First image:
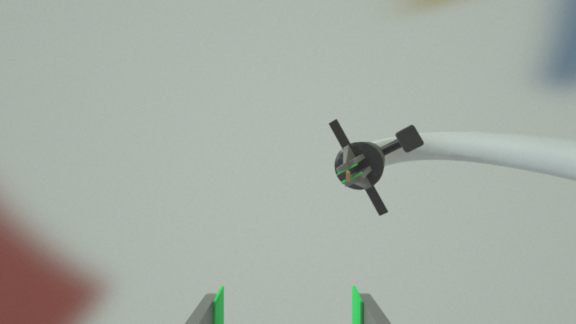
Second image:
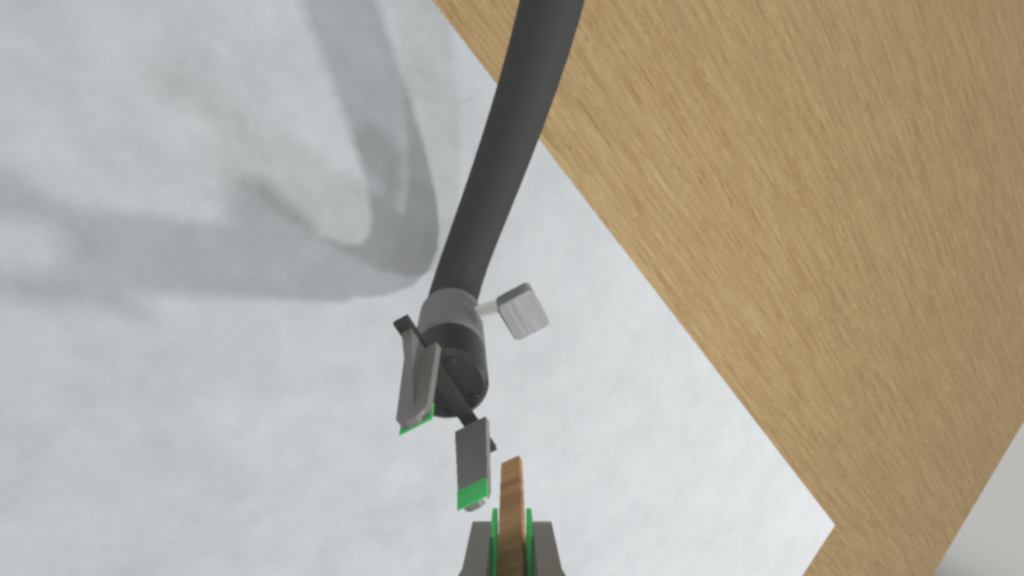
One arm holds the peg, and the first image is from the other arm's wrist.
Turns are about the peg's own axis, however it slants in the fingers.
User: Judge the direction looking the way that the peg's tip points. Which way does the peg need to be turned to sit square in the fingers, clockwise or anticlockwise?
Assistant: Clockwise
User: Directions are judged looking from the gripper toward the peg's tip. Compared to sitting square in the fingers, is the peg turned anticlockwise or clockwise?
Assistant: Anticlockwise
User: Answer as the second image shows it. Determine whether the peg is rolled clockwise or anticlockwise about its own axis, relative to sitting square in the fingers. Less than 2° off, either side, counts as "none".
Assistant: Anticlockwise
